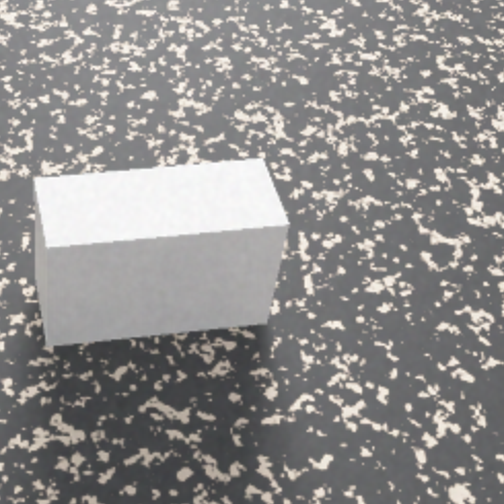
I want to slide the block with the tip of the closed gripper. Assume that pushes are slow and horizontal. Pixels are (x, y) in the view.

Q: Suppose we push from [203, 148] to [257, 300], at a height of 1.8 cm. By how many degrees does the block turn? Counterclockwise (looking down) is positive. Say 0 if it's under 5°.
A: -49

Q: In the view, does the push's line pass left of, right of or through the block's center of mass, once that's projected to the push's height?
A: Right of it

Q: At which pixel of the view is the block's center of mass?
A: [154, 253]

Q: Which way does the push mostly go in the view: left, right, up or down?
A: down
